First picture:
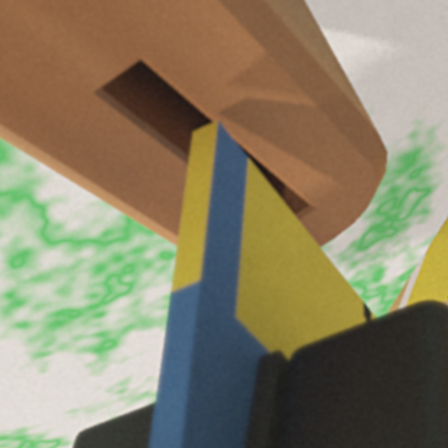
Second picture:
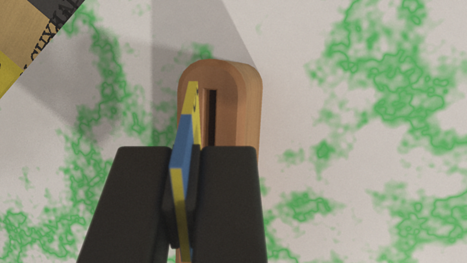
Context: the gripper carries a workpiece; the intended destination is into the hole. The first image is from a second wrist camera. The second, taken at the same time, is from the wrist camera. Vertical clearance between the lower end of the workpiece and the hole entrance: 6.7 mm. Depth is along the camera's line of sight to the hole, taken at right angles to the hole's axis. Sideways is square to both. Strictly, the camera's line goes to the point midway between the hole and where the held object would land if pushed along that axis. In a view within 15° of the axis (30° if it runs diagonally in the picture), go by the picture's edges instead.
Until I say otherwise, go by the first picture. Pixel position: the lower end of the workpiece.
(295, 234)
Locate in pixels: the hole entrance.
(221, 158)
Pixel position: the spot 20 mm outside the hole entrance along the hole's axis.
(321, 373)
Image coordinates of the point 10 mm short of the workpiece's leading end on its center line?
(293, 330)
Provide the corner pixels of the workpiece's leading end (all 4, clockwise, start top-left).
(193, 130), (218, 118), (379, 319), (357, 327)
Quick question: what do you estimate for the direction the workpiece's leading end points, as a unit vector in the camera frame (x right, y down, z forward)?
[-0.07, -0.74, 0.67]
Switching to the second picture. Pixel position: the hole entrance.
(208, 135)
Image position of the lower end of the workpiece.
(196, 123)
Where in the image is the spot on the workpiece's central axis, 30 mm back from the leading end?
(183, 212)
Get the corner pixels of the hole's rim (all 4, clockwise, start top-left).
(204, 89), (216, 90), (213, 178), (201, 177)
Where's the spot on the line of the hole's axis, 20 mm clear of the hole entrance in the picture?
(183, 152)
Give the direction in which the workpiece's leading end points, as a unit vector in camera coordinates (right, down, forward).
[-0.01, -0.55, 0.84]
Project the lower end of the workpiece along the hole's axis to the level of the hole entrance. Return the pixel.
(203, 120)
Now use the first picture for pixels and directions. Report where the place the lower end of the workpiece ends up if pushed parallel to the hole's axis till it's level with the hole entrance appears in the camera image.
(264, 169)
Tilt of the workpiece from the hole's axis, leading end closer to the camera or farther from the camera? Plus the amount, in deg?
farther, 18°
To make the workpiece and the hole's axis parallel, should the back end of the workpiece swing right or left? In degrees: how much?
right, 19°
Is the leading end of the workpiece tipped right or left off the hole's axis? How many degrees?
right, 19°
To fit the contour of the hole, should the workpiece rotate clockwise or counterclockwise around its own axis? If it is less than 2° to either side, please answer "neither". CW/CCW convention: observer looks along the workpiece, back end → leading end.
neither
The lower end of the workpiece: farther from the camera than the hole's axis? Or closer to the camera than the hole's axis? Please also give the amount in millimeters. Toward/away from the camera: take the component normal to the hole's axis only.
farther, 4 mm
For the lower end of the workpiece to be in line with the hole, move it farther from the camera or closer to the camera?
closer
